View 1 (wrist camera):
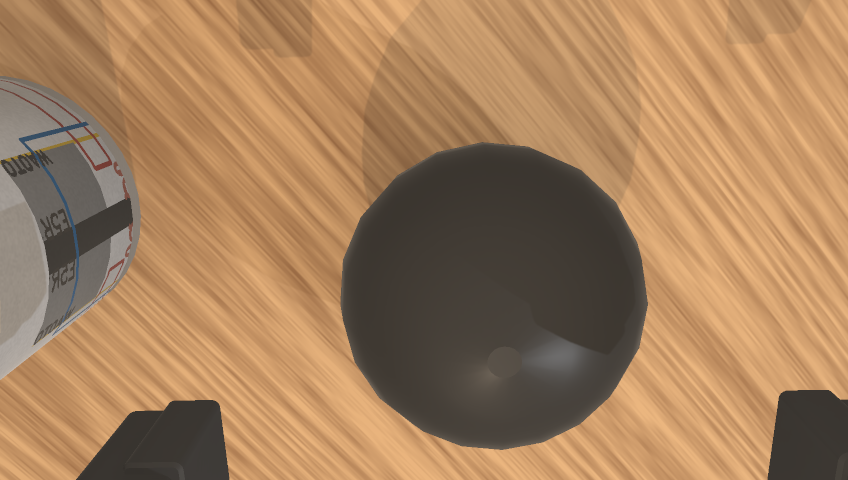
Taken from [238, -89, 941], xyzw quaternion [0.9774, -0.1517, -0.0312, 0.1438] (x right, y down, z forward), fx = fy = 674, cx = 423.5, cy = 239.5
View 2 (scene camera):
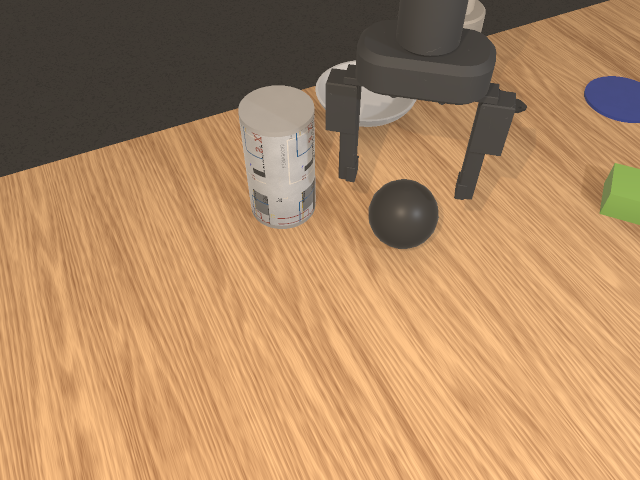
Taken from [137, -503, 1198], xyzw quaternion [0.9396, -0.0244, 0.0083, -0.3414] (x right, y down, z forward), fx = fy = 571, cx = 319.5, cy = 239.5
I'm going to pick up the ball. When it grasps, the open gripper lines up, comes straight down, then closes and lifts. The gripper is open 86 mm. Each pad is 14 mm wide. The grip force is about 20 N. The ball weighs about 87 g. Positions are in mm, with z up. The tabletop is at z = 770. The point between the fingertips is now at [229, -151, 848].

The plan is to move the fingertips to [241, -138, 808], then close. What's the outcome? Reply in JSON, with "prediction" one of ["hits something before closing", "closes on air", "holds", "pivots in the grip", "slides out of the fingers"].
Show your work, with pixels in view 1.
Open fingertips: [315, 267] and [729, 258]
Their height above the table: 38 mm
Way in: clear.
The fingers overlap it by 27 mm from their tips.
Width at the pads: 63 mm
Once gripped, the pads press on it about 15° from head-on.
Weight: about 87 g
Center of mass: [490, 293], 9 mm horizontally from the middle of where it's gripped
The pads can hold that.
Answer: {"prediction": "holds"}
